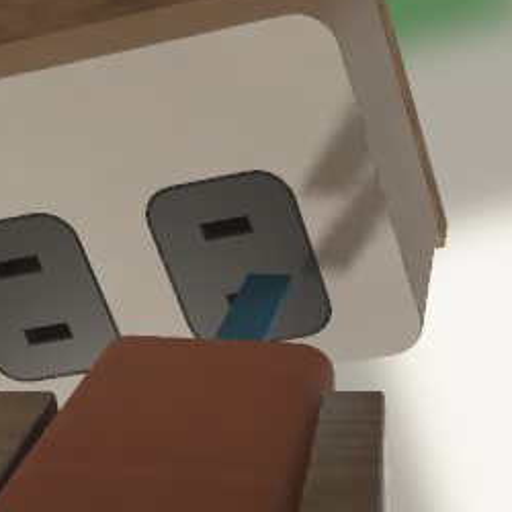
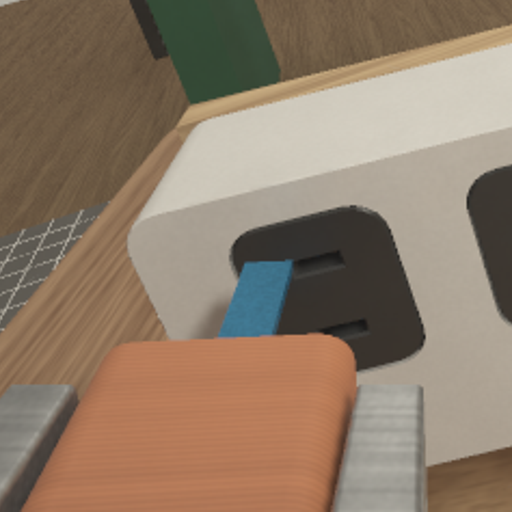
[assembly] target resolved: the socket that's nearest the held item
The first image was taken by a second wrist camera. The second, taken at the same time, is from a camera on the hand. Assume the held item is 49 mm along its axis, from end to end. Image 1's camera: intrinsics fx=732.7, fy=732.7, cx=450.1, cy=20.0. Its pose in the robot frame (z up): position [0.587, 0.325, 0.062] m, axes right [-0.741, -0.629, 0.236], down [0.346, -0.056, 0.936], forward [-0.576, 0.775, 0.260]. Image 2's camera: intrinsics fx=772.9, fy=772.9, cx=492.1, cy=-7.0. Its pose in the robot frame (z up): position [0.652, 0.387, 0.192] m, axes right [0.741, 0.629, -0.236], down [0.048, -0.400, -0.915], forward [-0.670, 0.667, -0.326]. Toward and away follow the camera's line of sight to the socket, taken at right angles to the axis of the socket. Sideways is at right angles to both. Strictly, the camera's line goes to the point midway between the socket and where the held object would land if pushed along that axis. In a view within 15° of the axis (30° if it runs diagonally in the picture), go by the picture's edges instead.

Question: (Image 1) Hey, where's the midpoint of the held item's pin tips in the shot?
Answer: (274, 314)

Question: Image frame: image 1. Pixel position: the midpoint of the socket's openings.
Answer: (239, 263)

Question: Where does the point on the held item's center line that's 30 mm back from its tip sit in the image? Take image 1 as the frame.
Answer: (192, 500)

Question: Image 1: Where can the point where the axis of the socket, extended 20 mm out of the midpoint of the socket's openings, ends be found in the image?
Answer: (186, 358)

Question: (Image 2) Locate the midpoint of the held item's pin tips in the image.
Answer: (274, 302)

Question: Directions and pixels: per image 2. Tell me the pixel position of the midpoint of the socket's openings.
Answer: (330, 299)

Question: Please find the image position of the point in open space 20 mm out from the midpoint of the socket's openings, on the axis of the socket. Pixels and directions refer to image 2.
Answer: (308, 411)

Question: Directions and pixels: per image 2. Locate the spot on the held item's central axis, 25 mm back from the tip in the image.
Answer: (227, 463)

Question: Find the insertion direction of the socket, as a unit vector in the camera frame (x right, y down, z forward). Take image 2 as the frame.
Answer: [-0.06, -0.32, 0.95]

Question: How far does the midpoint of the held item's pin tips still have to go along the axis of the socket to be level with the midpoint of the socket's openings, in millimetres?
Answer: 5 mm

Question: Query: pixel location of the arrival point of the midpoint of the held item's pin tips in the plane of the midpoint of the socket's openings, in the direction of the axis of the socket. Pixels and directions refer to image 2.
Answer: (281, 276)

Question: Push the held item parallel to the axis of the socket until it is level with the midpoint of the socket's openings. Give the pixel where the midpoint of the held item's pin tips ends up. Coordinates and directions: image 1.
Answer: (284, 290)

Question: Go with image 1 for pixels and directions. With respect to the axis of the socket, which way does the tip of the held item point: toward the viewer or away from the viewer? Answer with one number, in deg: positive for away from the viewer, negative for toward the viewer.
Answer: 0.0

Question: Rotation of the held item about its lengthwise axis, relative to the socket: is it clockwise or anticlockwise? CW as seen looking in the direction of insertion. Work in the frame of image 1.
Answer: clockwise

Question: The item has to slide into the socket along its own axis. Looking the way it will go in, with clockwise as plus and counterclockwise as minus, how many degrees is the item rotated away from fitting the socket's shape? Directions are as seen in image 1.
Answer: +13.7°

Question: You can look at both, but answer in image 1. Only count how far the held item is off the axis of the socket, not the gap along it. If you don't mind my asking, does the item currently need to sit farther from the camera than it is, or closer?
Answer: closer

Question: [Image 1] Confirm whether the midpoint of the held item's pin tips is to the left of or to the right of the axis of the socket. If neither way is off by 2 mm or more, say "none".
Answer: right
